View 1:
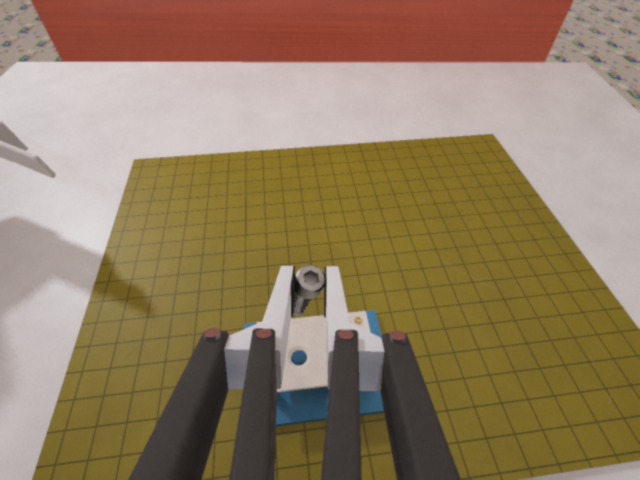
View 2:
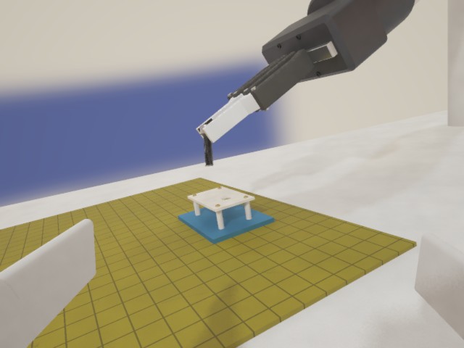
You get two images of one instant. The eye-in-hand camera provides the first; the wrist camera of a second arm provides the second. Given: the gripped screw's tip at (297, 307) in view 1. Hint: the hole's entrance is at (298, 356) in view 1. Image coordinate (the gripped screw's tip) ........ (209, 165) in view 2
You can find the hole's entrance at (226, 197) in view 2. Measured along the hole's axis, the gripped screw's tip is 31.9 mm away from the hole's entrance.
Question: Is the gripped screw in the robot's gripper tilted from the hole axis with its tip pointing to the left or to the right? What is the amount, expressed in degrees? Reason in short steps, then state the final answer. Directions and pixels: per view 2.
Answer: Tip at (209, 165)
20 mm back along its center line: (207, 143)
If it were straight, that would be at (205, 143)
The difference has a component of 2.2 px to the right
At about 1.15 px/mm, that's 2.2 / 1.15 = 1.9 mm
Its back end leans asin(1.9 / 20) = 5° that way, so its tip points to the left
Answer: Left, 5°

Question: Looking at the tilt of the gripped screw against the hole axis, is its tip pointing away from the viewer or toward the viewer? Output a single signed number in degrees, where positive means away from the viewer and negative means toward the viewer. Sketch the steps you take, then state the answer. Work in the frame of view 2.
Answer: If it were straight, the gripped screw would be seen about 80° from end-on
It's seen about 94° from end-on
Its back end leans 94 - 80 = 14° away from the viewer, so its tip points toward the viewer
Answer: -14

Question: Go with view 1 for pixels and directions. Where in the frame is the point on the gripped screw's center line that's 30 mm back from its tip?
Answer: (308, 283)

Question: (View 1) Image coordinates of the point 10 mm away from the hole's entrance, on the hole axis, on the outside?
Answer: (298, 348)

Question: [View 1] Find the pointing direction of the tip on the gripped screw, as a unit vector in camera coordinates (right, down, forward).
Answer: [-0.21, 0.50, 0.84]

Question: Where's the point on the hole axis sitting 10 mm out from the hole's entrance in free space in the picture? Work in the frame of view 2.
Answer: (224, 186)

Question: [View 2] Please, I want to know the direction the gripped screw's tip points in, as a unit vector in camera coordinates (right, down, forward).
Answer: [0.07, 1.00, -0.04]

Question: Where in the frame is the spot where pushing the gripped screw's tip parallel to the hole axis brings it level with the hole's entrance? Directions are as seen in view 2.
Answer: (215, 200)

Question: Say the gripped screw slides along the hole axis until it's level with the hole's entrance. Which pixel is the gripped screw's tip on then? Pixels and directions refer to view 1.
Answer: (299, 336)
